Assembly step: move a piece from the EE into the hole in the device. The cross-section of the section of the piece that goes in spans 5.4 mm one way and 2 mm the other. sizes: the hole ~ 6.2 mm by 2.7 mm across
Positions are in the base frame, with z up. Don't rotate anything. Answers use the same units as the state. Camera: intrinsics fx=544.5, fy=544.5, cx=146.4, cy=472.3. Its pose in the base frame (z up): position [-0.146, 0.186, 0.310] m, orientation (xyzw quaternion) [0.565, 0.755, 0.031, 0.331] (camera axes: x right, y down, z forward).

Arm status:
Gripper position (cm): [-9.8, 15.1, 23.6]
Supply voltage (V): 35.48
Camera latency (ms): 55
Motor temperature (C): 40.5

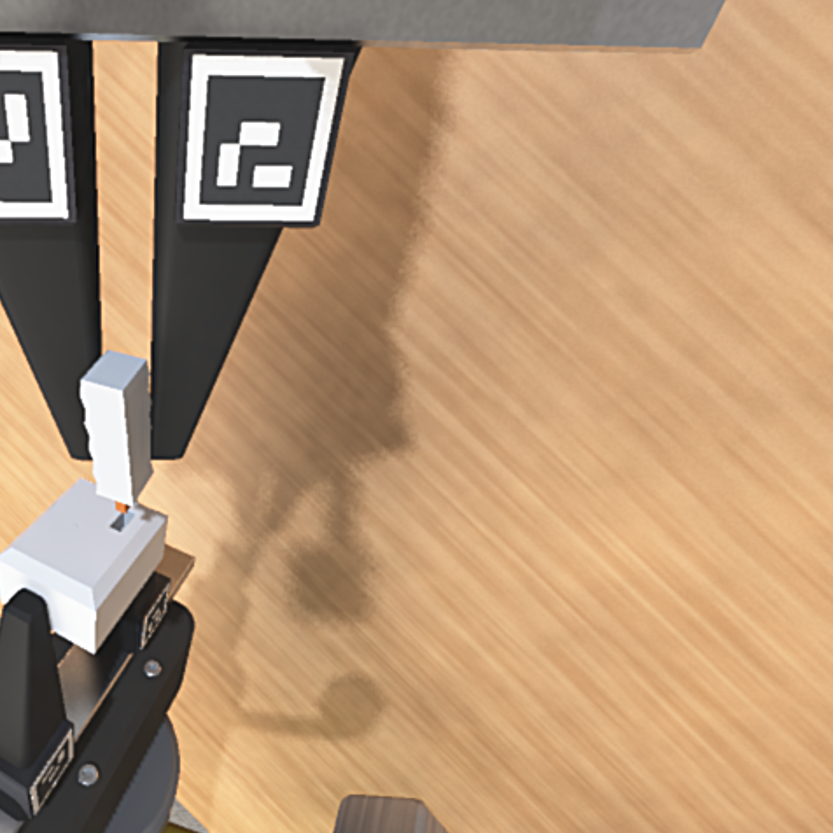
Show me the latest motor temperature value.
40.5 C
